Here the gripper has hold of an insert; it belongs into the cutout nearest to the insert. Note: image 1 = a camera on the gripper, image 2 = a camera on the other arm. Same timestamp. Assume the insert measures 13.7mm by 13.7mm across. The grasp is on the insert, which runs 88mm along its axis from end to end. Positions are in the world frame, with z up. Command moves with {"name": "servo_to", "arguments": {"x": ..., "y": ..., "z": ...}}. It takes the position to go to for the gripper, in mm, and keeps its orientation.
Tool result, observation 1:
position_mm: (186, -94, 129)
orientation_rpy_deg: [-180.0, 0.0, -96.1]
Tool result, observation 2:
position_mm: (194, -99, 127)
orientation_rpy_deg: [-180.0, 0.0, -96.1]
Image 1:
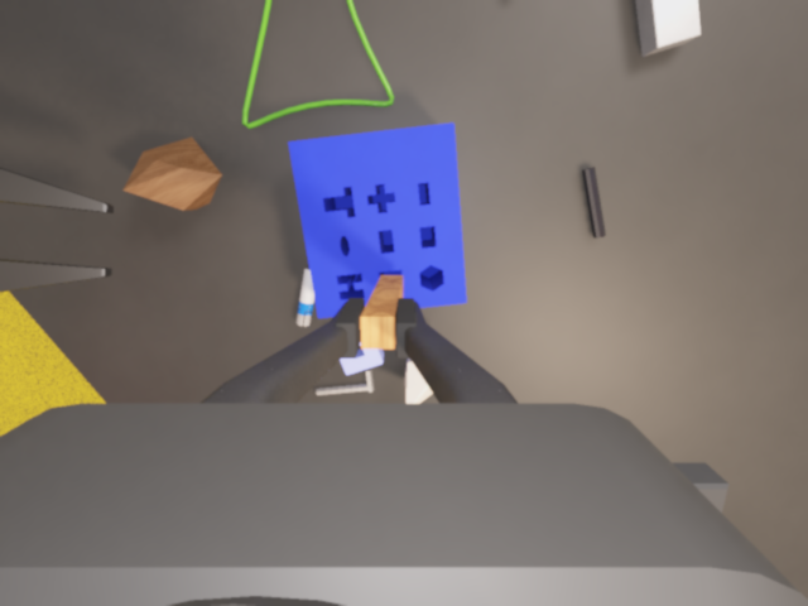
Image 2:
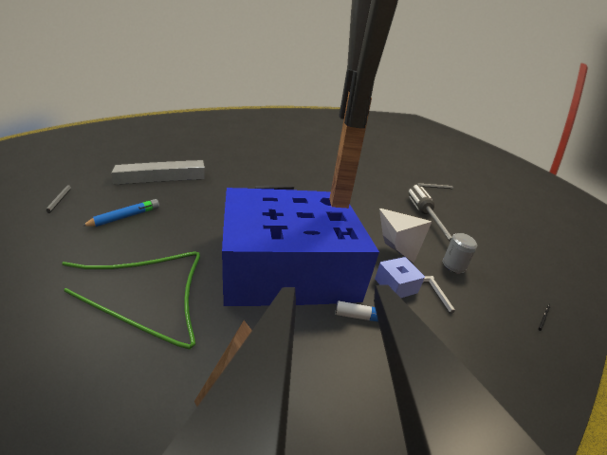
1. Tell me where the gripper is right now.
(194, -99, 127)
